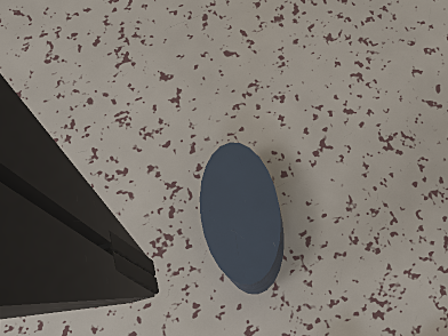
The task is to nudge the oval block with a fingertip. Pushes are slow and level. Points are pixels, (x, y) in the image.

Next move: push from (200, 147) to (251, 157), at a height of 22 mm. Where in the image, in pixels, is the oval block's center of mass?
(244, 219)

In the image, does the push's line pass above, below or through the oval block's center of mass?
Above it

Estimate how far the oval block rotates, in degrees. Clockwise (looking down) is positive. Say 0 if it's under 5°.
26
